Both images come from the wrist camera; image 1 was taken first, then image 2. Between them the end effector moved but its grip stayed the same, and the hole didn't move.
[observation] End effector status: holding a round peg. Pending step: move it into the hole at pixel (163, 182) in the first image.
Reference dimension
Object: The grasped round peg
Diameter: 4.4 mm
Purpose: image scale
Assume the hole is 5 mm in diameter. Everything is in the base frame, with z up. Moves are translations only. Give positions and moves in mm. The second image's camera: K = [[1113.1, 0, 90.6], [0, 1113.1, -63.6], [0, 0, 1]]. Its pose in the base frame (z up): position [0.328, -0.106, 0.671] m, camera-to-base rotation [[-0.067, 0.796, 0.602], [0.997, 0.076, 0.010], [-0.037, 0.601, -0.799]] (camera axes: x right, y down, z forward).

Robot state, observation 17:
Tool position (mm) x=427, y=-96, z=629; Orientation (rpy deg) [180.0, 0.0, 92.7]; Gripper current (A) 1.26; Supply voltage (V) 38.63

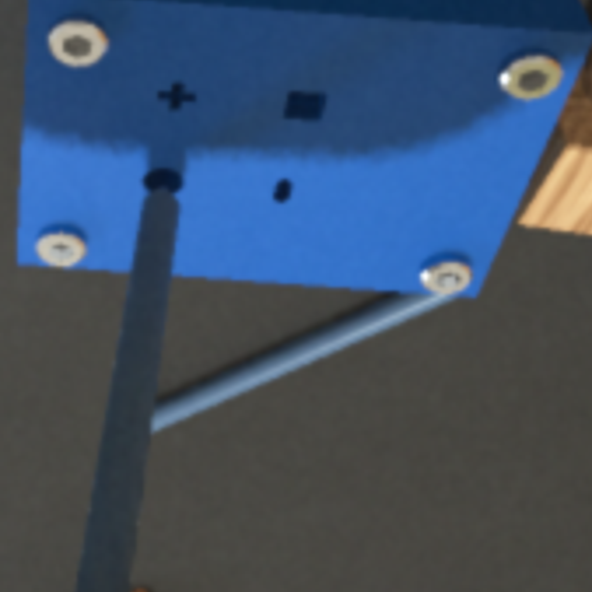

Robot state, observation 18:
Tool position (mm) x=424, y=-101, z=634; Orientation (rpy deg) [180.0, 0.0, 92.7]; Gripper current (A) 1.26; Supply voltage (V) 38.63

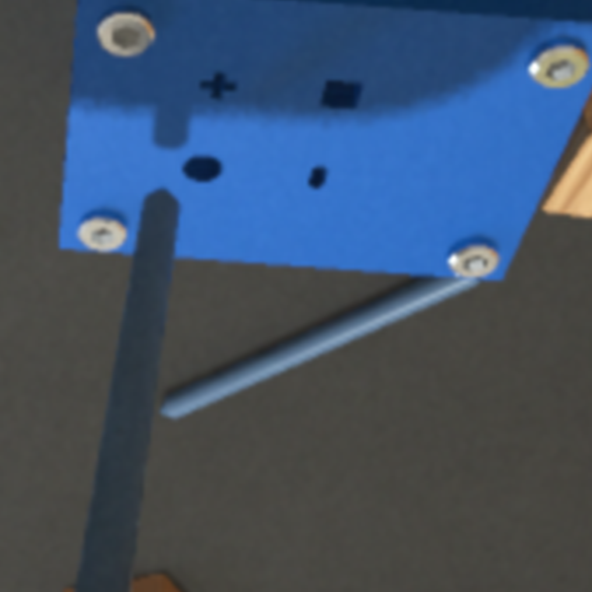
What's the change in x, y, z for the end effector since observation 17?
x=-3, y=-5, z=5
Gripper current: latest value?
1.26 A
